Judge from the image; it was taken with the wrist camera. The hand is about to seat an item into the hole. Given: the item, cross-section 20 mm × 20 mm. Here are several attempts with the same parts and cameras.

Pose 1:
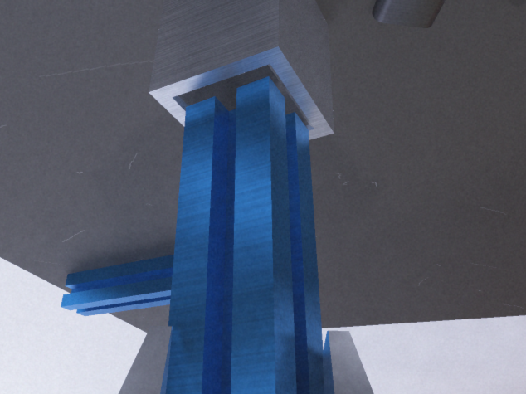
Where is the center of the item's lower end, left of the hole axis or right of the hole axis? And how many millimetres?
right, 0.8 mm
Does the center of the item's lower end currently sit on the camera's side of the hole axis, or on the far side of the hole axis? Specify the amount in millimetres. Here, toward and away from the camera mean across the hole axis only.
camera's side, 0.2 mm
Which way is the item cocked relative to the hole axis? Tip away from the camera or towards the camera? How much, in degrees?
away, 1°
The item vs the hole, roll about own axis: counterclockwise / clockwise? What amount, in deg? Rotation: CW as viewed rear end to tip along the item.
counterclockwise, 1°

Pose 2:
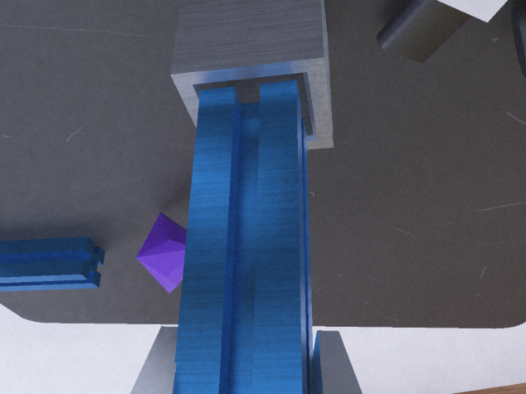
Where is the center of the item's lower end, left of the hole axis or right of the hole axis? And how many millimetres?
left, 0.6 mm
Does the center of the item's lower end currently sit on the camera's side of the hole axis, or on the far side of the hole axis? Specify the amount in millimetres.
camera's side, 0.1 mm
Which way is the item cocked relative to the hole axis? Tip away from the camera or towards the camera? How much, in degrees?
0°
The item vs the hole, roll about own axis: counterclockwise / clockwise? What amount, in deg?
0°

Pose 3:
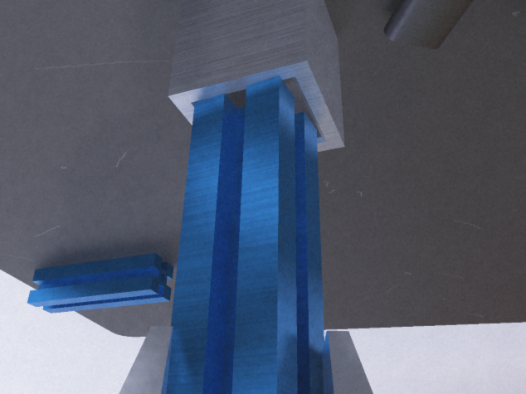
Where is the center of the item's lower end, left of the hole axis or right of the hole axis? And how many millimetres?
left, 1.0 mm
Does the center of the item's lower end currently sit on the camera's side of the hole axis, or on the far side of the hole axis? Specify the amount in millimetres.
camera's side, 2.4 mm
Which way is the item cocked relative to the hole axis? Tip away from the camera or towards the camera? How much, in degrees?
0°
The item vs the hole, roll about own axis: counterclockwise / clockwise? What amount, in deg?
counterclockwise, 6°

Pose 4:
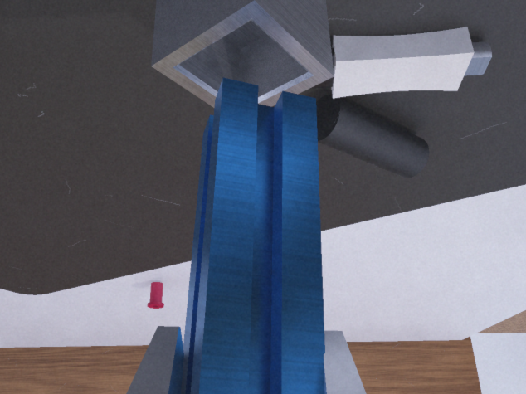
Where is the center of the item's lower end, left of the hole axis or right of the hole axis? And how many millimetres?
right, 2.5 mm
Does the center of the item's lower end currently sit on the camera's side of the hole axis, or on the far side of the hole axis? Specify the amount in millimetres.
camera's side, 1.6 mm
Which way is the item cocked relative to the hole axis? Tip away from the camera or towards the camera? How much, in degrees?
away, 3°
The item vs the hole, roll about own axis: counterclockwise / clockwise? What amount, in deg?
counterclockwise, 35°

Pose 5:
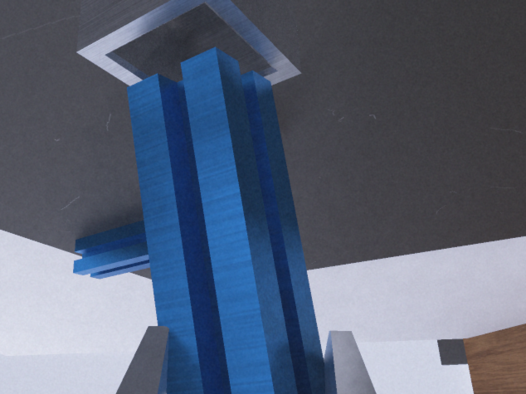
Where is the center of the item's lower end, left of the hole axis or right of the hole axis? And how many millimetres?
right, 1.3 mm
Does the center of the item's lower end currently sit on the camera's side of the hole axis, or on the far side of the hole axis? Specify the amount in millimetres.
far side, 1.5 mm
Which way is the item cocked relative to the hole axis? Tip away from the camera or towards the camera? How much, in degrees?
towards, 9°
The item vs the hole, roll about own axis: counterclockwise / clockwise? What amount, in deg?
clockwise, 2°

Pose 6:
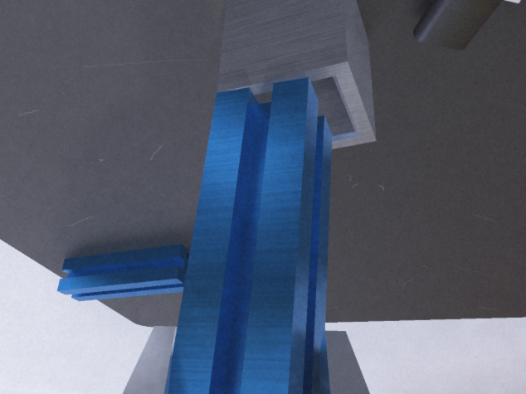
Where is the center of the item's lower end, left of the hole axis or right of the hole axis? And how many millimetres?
left, 5.6 mm
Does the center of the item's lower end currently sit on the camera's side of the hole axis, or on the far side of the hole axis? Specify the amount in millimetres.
camera's side, 11.1 mm
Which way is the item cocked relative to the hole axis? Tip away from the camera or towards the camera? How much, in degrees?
towards, 1°
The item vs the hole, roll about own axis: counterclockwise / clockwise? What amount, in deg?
clockwise, 2°

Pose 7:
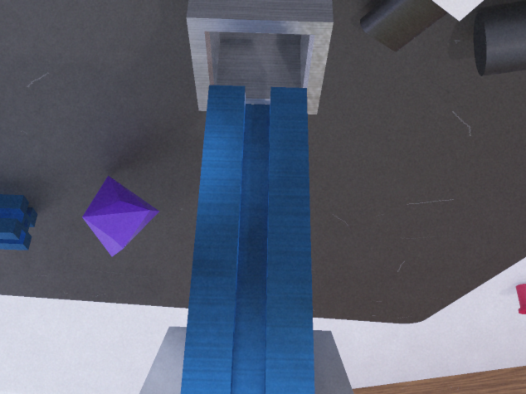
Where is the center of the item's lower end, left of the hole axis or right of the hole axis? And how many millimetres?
0.0 mm
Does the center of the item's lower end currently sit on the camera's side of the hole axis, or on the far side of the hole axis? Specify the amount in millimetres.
0.0 mm
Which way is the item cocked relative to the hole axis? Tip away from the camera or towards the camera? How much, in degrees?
0°
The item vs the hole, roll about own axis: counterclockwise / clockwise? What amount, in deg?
0°

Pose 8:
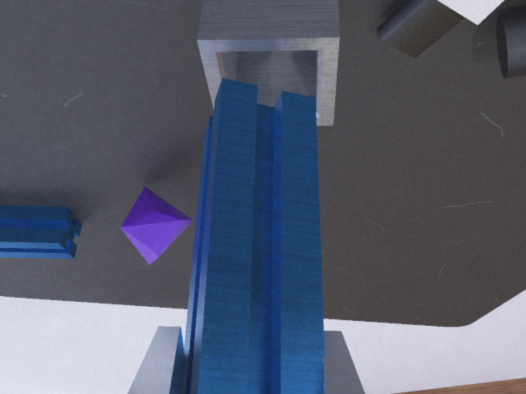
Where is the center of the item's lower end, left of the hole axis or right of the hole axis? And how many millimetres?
left, 3.0 mm
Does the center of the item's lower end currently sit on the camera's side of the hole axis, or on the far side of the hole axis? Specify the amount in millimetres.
camera's side, 4.0 mm
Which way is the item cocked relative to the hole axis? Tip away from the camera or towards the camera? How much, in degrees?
0°
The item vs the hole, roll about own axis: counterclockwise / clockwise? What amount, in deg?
clockwise, 20°
